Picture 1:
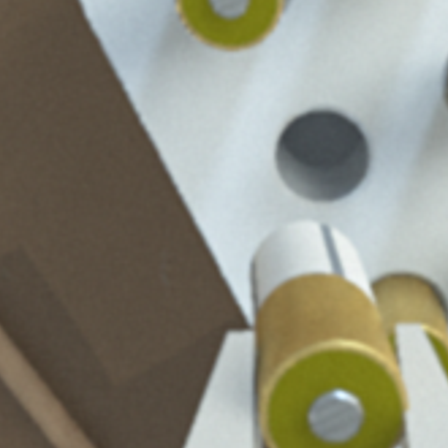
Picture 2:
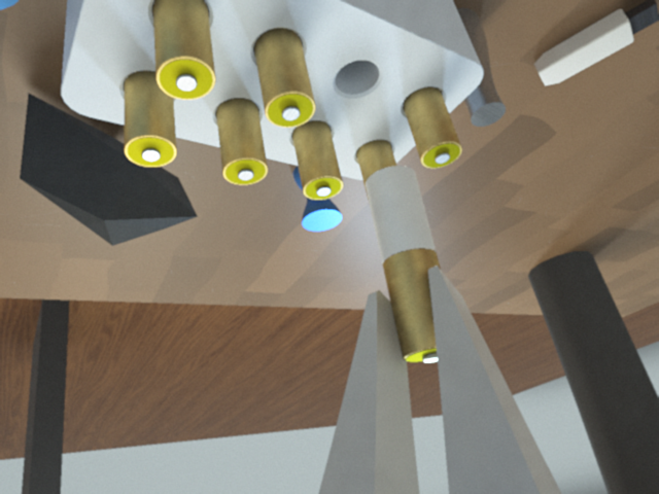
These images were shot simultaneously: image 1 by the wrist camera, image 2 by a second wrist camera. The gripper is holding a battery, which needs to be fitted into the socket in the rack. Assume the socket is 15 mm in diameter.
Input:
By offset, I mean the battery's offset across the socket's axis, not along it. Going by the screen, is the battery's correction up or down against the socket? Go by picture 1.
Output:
The correction is up on the screen.

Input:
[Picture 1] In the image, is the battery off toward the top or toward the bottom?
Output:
Bottom

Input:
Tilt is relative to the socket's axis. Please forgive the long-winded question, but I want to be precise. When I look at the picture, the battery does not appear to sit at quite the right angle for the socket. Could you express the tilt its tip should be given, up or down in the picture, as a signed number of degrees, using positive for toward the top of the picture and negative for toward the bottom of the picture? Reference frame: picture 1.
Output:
+2°

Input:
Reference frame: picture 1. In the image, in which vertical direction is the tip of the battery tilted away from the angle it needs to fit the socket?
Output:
Down

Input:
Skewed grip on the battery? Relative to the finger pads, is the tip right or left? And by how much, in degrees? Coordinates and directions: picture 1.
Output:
left, 3°

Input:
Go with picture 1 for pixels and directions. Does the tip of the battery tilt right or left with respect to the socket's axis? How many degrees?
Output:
left, 3°
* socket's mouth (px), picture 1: (322, 158)
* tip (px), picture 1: (305, 275)
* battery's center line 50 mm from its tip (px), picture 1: (335, 413)
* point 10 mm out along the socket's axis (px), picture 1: (323, 172)
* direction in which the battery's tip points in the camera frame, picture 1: [-0.21, -0.32, 0.93]
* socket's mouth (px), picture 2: (357, 80)
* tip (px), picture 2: (390, 179)
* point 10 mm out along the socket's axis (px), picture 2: (364, 102)
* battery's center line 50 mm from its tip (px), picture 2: (432, 354)
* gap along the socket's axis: 44.4 mm
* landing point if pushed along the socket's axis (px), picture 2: (357, 65)
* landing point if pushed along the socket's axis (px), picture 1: (304, 191)

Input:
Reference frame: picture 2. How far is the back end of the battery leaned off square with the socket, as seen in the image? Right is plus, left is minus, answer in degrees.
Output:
-2°
